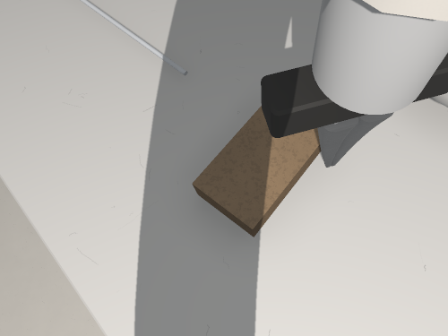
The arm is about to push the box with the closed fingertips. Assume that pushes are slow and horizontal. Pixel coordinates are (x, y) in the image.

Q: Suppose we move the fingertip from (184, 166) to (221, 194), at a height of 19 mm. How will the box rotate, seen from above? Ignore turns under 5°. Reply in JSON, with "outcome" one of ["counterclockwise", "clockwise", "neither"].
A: {"outcome": "counterclockwise"}
